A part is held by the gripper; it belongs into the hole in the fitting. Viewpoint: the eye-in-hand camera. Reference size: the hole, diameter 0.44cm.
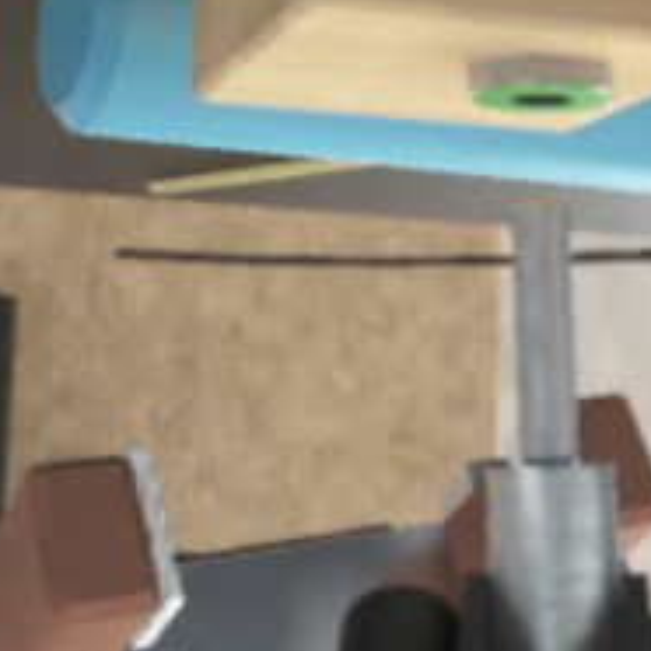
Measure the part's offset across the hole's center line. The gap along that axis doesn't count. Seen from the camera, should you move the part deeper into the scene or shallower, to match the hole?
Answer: Shallower
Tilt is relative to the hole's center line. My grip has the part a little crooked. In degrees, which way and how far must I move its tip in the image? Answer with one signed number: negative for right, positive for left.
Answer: -2°
